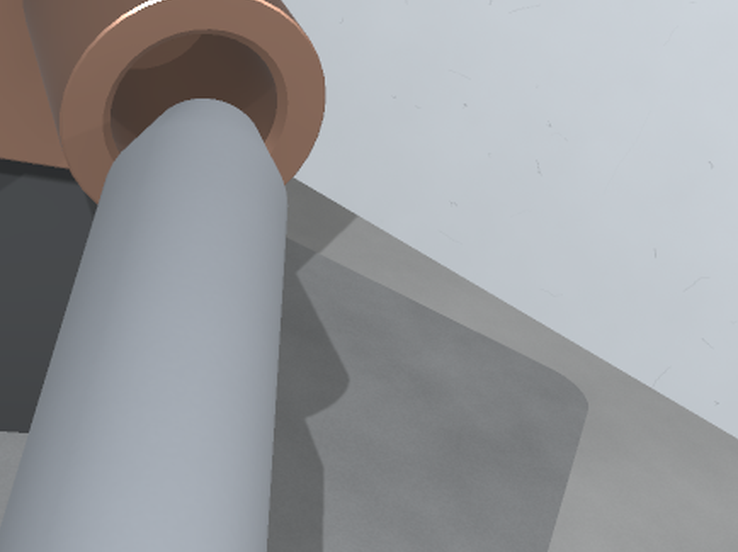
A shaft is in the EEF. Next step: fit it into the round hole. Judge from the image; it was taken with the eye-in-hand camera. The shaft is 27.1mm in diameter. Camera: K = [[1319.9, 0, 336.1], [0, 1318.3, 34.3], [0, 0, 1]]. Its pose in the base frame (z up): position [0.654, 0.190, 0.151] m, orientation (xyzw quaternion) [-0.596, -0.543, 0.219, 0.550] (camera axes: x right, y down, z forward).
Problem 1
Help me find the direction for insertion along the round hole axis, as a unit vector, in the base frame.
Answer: [-1.00, 0.00, 0.00]
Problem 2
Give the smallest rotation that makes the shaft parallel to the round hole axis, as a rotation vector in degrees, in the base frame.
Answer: [0, -6, 17]
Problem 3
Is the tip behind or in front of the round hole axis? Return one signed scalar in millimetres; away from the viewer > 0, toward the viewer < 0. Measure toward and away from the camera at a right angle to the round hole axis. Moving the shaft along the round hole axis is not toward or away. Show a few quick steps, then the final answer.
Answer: Tip at (205, 148), round hole at (197, 115)
Gap along the axis ≈ 7.8 mm
Pushed straight in, it lands at (194, 125)
Its miss has a component of 8.0 px away from the viewer
Scale that way ≈ 5.27 px/mm
Offset = 8.0 / 5.27 = 1.5 mm
Final answer: 1.5
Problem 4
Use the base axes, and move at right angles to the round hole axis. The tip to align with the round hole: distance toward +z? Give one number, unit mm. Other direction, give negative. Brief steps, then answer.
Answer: Move to the right ≈ 1.2 mm, along [0.00, 0.76, 0.65]
Move away from the viewer ≈ -1.5 mm, along [0.00, 0.65, -0.76]
z: 1.2 × 0.65 + -1.5 × -0.76 = 1.9 mm
Final answer: 1.9
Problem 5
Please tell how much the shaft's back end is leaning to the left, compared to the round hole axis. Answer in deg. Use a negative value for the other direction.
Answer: 17
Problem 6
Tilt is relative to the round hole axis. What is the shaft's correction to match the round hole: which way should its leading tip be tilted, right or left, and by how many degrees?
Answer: Left, 17 degrees
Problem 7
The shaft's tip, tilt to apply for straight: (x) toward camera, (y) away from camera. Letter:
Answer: x
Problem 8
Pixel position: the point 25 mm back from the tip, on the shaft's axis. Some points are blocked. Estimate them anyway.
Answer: (189, 237)
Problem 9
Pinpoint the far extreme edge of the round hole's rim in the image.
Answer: (228, 179)
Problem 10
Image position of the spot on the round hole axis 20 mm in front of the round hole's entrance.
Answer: (227, 176)
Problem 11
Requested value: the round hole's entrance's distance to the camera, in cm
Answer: 21.6 cm
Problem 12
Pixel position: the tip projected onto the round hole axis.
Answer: (208, 138)
